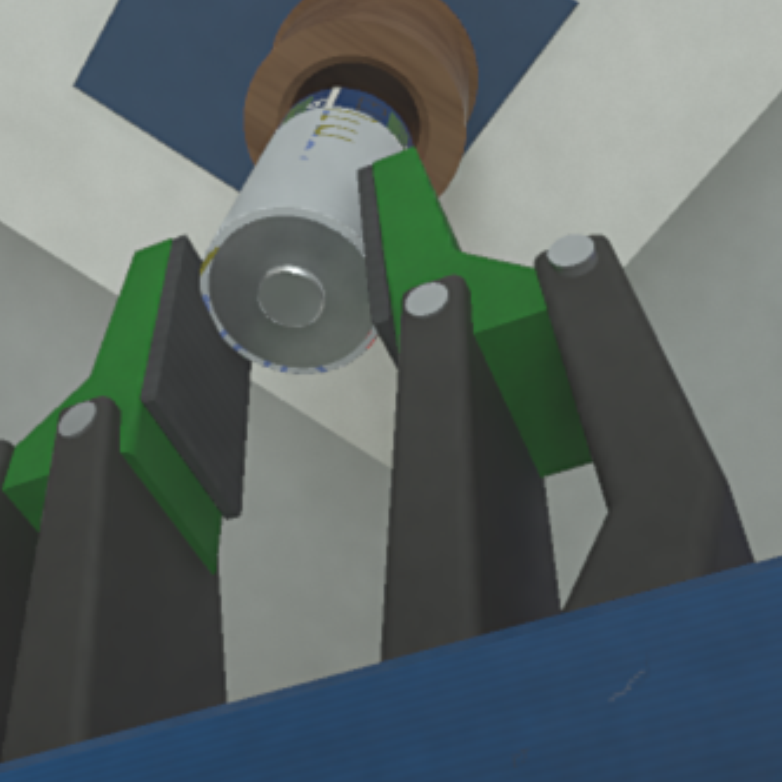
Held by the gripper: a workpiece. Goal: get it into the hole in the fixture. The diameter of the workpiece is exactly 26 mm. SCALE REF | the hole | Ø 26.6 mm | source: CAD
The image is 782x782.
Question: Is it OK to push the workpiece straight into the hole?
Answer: Yes. It's lined up and straight, so push it straight in.
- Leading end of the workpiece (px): [343, 154]
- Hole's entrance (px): [352, 129]
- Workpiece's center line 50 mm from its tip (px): [291, 294]
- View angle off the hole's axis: 22°
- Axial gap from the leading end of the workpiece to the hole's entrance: 13.7 mm
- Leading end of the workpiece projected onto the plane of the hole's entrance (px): [353, 128]
